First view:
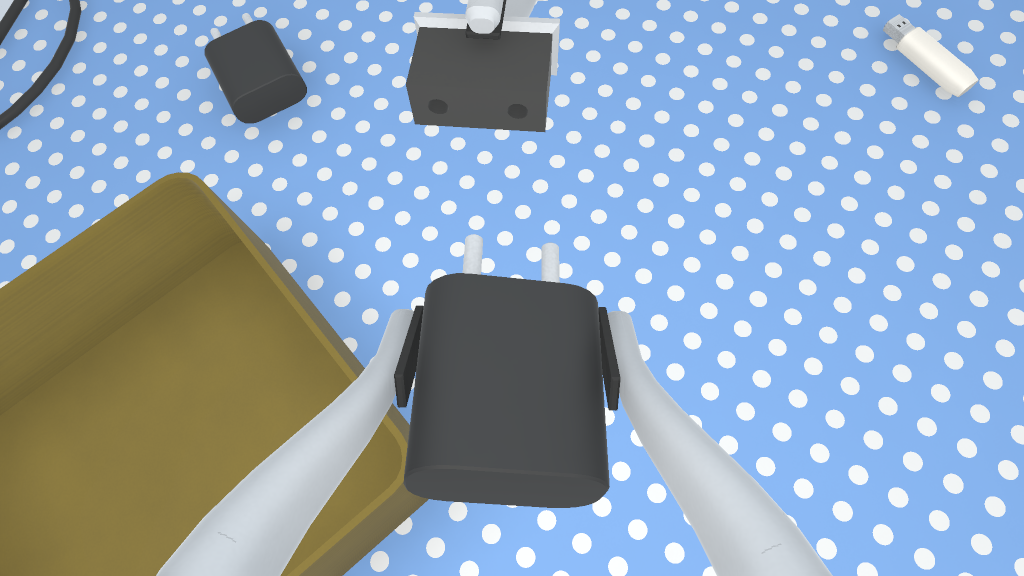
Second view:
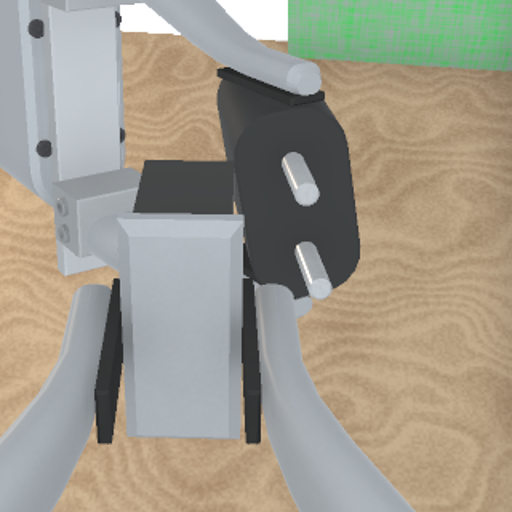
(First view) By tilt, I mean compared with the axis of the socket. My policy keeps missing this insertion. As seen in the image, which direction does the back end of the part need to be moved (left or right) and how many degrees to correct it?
Left, 3.8 degrees
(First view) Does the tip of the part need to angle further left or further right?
Further right
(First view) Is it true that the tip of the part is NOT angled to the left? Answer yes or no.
no
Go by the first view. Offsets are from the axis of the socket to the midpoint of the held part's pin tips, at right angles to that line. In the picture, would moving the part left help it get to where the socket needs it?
Yes
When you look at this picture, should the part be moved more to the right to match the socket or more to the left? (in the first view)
left
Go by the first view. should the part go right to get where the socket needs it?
no
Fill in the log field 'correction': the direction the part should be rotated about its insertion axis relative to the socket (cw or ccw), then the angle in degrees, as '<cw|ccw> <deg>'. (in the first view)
ccw 9.4
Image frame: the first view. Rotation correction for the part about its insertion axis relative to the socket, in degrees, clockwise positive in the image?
-9.4
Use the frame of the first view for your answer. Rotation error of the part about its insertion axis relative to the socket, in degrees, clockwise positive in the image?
+9.4
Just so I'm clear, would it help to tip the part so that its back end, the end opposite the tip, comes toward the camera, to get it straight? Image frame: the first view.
No
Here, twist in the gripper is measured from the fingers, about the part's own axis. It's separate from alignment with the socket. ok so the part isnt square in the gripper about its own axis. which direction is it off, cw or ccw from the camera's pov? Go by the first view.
cw
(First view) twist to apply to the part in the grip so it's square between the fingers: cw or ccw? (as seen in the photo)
ccw
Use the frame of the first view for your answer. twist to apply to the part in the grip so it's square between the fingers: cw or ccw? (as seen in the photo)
ccw
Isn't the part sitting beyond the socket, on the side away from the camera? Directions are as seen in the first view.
Yes
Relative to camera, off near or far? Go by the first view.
Far
